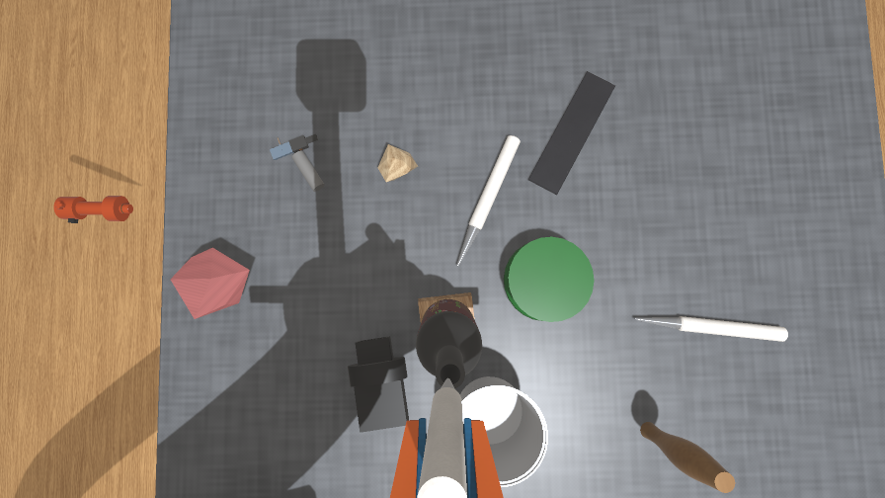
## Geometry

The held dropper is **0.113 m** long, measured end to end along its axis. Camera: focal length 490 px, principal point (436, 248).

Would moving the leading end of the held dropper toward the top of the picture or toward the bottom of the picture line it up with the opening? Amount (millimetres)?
down, 1 mm
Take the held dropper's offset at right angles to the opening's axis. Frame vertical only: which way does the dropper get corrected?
Toward the bottom
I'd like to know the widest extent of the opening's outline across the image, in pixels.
21 px
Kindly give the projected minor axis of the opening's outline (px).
20 px
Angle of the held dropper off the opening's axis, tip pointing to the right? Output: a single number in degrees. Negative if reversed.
1.1
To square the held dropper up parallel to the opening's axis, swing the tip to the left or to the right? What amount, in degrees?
left, 1.1 deg
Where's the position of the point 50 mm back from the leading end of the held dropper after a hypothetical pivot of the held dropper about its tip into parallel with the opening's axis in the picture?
(449, 419)
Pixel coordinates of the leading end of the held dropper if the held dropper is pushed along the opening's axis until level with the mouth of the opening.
(448, 371)
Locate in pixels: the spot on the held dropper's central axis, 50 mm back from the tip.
(446, 414)
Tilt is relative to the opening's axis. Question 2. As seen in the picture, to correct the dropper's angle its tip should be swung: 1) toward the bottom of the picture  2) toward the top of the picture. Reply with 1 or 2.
2
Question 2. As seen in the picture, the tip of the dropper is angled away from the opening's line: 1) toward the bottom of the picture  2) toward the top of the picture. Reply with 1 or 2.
1
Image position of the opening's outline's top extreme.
(450, 364)
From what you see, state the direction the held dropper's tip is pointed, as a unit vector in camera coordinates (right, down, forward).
[0.04, 0.03, 1.00]
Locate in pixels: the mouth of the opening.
(450, 374)
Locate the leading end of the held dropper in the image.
(448, 380)
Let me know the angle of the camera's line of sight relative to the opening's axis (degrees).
14.3 deg
